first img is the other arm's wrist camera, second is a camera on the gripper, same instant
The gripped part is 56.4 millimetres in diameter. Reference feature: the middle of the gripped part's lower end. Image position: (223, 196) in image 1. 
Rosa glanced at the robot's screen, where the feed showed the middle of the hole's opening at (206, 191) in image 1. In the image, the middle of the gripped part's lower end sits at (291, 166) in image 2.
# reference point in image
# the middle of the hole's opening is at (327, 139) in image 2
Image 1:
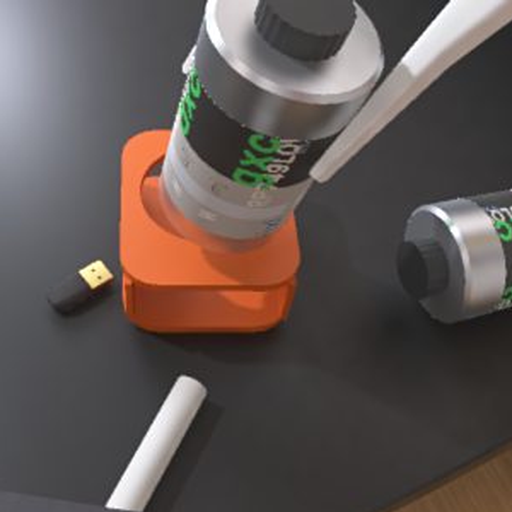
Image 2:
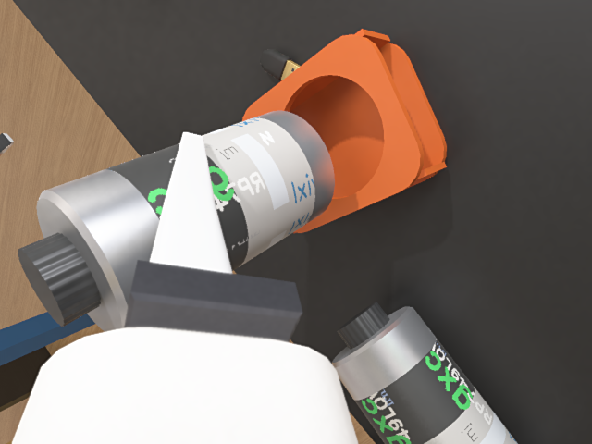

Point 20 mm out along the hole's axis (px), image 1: (209, 160)
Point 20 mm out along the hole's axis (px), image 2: (305, 142)
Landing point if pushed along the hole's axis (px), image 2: (308, 162)

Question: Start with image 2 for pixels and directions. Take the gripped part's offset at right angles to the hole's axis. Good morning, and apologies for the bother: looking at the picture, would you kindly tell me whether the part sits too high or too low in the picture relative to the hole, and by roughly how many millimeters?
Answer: Too low, by 10 mm

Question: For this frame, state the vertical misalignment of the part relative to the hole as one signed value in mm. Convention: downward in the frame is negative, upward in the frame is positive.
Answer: -10 mm

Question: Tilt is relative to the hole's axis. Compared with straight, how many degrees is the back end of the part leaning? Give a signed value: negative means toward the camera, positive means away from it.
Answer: +9°

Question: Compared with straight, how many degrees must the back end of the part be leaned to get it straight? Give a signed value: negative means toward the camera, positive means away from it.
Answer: -9°
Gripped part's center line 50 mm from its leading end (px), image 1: (252, 131)
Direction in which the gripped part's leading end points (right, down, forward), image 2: [0.66, -0.41, 0.63]

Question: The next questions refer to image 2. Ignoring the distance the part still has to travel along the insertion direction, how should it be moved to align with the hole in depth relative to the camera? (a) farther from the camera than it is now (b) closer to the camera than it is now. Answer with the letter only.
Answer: b
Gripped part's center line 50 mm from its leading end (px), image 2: (213, 204)

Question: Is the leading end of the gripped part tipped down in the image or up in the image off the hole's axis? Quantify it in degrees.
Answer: Up, 10°
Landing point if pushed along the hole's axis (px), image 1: (221, 218)

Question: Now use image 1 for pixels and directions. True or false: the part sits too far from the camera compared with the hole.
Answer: False

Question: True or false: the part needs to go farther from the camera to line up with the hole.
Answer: True
